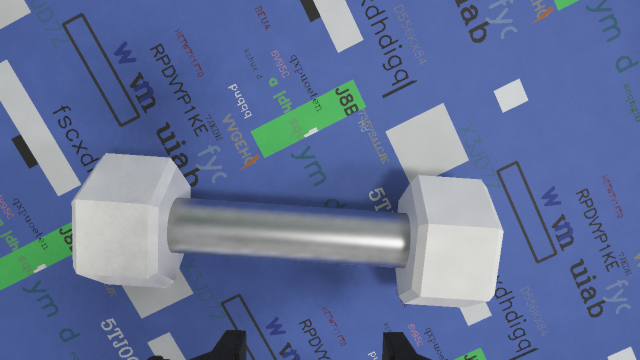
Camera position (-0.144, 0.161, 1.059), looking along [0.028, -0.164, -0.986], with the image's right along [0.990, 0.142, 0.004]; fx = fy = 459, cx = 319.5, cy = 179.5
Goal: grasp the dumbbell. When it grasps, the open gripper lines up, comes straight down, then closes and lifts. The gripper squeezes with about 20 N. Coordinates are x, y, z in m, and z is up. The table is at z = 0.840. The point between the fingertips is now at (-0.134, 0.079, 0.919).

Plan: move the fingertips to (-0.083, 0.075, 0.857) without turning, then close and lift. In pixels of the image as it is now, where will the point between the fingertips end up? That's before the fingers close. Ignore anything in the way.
(422, 305)

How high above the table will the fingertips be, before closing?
0.017 m

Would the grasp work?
No
